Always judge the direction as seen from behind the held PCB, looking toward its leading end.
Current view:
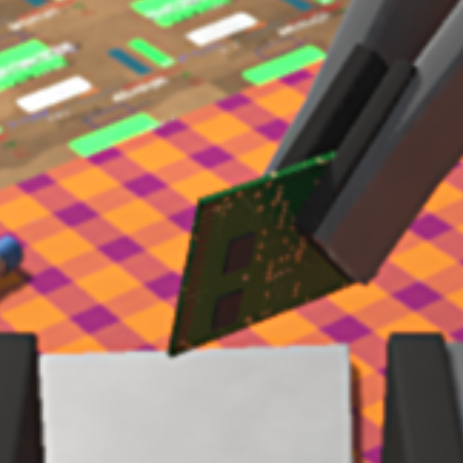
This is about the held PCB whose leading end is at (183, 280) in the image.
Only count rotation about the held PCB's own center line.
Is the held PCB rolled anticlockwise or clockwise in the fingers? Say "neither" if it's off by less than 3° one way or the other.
Anticlockwise
